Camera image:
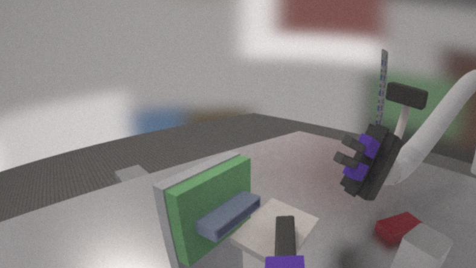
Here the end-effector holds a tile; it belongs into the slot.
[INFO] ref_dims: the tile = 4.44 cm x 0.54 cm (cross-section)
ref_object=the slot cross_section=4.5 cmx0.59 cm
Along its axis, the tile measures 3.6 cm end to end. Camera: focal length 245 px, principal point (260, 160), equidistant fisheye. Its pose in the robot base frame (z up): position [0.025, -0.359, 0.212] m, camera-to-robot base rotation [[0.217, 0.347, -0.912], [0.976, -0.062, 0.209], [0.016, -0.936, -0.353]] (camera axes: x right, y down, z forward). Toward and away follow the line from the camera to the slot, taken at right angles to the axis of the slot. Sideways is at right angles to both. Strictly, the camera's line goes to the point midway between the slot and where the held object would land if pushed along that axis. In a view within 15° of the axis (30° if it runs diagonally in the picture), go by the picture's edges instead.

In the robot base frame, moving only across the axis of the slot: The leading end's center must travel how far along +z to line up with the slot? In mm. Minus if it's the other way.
2.0
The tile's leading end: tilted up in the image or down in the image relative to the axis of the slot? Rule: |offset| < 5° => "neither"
Up
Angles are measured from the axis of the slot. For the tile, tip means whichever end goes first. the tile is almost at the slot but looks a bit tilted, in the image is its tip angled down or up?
its tip is angled up.
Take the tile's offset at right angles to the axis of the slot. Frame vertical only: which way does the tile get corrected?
Toward the bottom
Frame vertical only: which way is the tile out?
Toward the top
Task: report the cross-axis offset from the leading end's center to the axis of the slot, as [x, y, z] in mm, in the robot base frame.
[3.9, -3.8, 2.0]
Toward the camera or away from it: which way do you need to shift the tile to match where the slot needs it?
Toward
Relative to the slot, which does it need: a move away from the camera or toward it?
toward
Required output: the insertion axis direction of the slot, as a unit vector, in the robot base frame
[-0.70, -0.72, 0.00]
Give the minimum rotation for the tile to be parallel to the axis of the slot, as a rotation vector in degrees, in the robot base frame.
[4, -4, 3]
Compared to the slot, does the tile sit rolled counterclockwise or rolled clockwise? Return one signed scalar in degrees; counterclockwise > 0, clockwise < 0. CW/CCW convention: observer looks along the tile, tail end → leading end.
9
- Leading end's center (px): (252, 218)
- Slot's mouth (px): (240, 217)
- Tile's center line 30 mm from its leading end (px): (294, 239)
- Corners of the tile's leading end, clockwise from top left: (229, 237), (271, 197), (271, 203), (230, 243)
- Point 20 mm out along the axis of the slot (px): (268, 227)
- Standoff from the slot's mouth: 5.3 mm
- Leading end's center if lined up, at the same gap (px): (247, 220)
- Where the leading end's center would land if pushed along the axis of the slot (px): (245, 216)
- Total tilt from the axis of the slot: 7°
